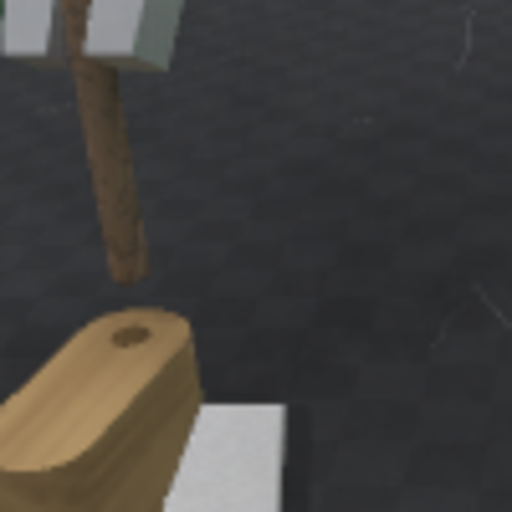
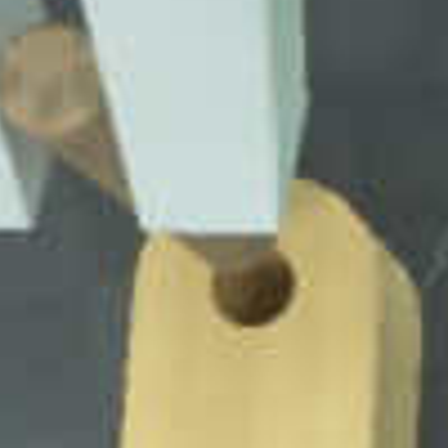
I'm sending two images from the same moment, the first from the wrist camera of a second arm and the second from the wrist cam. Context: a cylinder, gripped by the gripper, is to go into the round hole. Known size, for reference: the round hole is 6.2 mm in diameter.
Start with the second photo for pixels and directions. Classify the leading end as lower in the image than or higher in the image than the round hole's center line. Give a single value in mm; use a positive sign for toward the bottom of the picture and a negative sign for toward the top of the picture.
-2
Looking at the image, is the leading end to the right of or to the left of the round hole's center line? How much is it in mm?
Right, 1 mm
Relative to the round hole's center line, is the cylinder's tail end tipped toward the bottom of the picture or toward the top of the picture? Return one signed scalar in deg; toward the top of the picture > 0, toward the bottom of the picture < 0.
0
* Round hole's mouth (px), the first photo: (130, 336)
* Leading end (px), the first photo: (131, 275)
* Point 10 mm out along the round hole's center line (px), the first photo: (118, 276)
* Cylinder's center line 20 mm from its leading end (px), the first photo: (108, 148)
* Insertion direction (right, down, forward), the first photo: [0.10, 0.85, 0.51]
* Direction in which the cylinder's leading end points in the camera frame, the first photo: [0.10, 0.85, 0.51]
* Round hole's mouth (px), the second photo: (252, 285)
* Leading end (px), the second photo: (236, 230)
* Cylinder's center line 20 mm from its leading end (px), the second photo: (166, 172)
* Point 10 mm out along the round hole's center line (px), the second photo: (222, 262)
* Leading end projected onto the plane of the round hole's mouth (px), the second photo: (263, 253)
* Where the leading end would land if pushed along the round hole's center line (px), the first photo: (141, 329)
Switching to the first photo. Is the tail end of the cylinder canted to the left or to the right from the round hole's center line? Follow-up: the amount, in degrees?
0 deg
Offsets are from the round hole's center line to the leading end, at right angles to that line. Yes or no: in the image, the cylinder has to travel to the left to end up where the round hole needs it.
Yes
